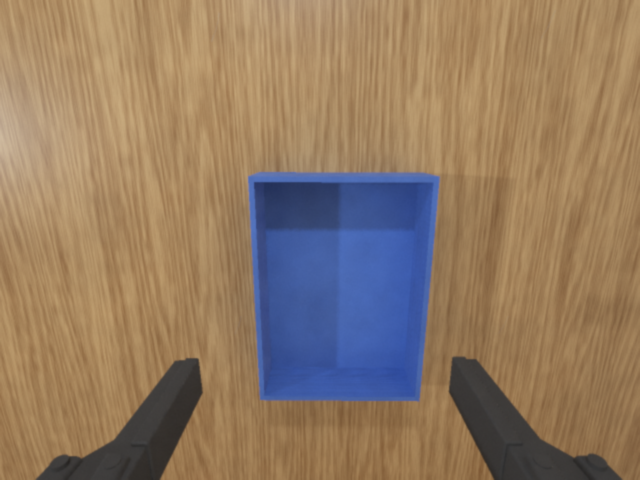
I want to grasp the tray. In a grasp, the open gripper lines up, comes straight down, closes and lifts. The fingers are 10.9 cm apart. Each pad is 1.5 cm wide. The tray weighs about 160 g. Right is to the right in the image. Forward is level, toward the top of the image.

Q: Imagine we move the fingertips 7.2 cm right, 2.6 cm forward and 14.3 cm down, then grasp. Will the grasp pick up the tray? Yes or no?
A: Yes
